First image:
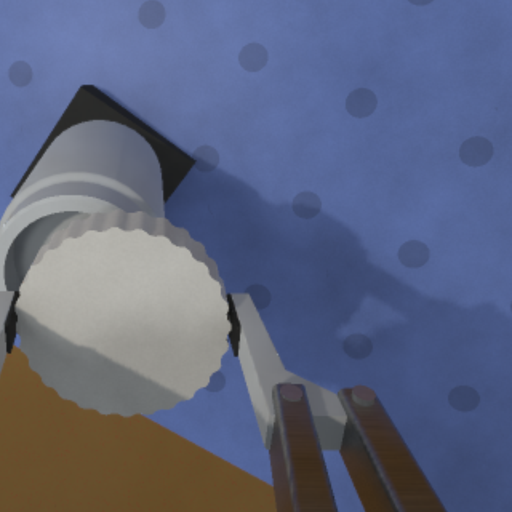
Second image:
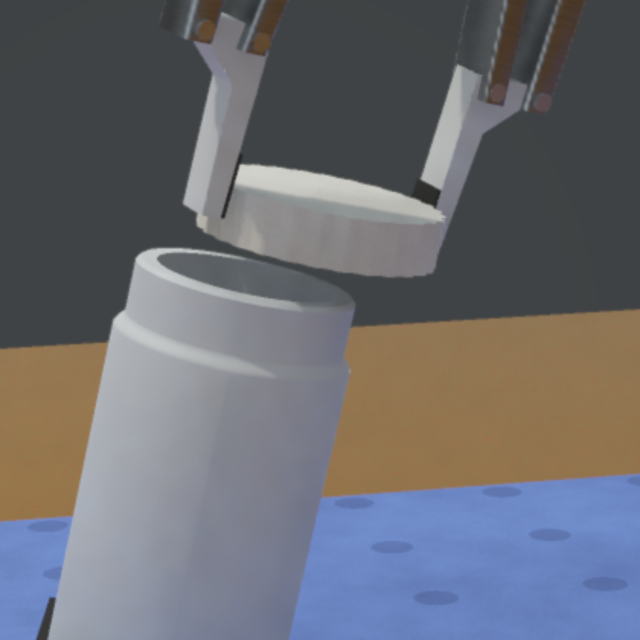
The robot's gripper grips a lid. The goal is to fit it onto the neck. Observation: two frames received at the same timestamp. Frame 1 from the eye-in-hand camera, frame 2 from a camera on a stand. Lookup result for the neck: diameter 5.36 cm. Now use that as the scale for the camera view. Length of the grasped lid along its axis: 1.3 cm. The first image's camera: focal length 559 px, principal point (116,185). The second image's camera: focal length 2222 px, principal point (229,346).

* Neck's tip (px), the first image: (74,278)
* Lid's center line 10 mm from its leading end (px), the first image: (121,322)
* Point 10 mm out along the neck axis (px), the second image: (255,236)
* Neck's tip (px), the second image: (246,276)

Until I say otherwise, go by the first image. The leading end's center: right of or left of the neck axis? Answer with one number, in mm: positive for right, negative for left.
16

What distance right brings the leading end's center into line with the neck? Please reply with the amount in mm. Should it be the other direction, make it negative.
-16
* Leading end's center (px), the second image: (315,244)
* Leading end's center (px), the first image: (124,303)
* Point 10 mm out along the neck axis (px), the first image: (70,294)
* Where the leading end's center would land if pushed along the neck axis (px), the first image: (125,286)

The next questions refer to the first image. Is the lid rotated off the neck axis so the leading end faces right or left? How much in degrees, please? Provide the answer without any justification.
Right, 1.5 degrees

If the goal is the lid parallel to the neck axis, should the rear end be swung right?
Yes
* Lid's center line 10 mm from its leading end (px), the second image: (323,204)
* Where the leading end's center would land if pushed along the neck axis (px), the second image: (306,284)
